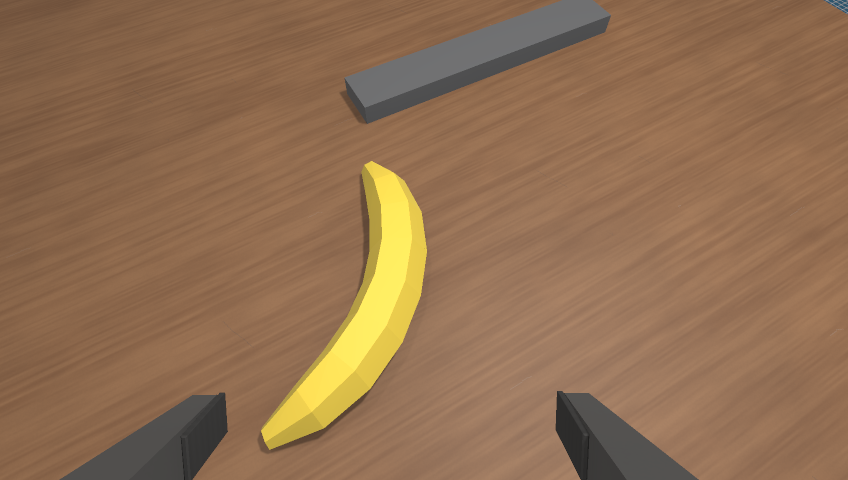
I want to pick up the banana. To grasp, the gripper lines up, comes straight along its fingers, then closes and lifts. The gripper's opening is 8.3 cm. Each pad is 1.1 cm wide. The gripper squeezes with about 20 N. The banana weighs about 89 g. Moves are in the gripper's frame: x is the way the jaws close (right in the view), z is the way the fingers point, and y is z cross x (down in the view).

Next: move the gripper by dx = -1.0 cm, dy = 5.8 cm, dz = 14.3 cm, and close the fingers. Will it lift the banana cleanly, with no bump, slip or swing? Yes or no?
No

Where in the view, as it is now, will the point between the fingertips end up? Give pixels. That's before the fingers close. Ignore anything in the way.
(391, 381)

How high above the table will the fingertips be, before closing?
-2.4 cm

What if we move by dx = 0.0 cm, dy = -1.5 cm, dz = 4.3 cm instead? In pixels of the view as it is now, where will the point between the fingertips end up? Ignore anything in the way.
(398, 307)

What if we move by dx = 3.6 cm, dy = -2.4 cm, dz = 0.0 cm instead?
(538, 318)

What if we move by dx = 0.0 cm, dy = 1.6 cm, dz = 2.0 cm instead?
(396, 427)
